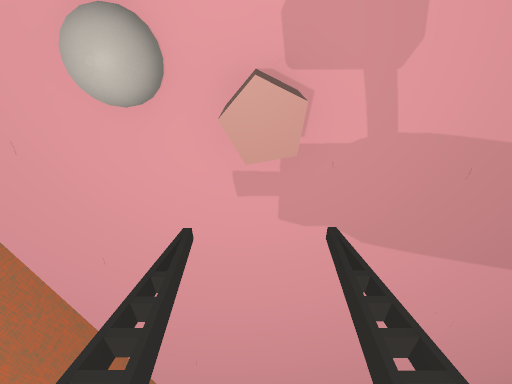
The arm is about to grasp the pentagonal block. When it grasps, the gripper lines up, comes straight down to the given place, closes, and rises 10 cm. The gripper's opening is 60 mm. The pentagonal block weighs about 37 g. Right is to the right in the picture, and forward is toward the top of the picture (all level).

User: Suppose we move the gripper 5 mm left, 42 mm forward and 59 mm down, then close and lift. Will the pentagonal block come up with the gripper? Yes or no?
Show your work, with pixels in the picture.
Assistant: Open fingertips: [198, 107] and [303, 106]
Their height above the table: 6 mm
Way in: clear.
The fingers overlap it by 28 mm from their tips.
Width at the pads: 40 mm
Once gripped, the pads press on it head-on.
Weight: about 37 g
Center of mass: [263, 116], 4 mm horizontally from the middle of where it's gripped
The pads can hold that.
Answer: Yes

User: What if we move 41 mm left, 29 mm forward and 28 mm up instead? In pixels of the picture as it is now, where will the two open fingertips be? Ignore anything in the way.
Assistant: [19, 218] and [224, 217]

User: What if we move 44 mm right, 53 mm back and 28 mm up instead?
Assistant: [289, 363] and [420, 363]

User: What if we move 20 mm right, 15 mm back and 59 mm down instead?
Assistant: [243, 193] and [331, 193]

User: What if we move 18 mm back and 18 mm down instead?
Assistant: [204, 236] and [313, 236]

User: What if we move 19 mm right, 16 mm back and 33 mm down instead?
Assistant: [241, 218] and [341, 217]

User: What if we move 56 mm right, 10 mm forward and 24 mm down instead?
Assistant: [309, 187] and [427, 186]

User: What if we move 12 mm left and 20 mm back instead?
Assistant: [173, 264] and [296, 264]
